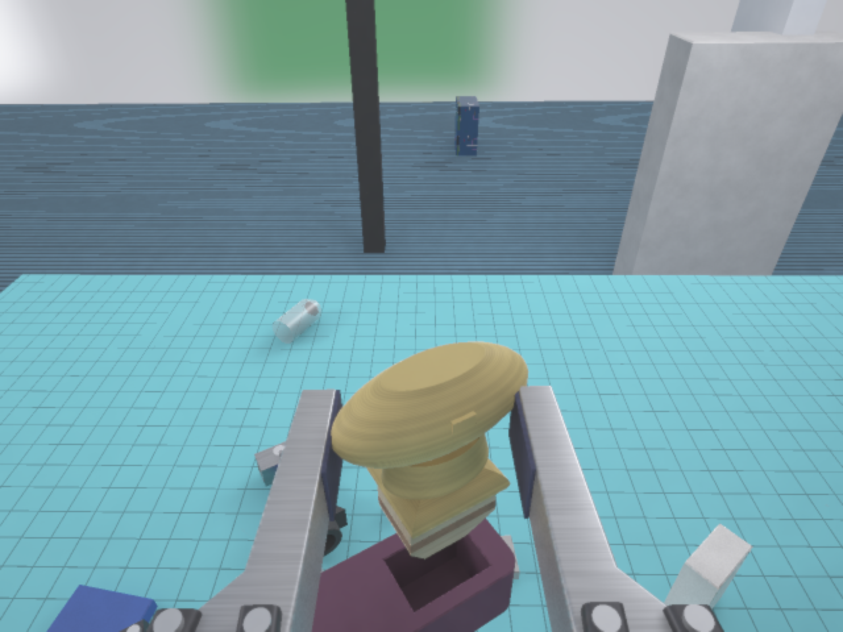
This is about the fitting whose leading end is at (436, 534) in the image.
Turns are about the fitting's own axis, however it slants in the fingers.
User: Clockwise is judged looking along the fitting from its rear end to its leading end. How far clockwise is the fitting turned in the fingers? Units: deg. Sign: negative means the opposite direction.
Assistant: -31
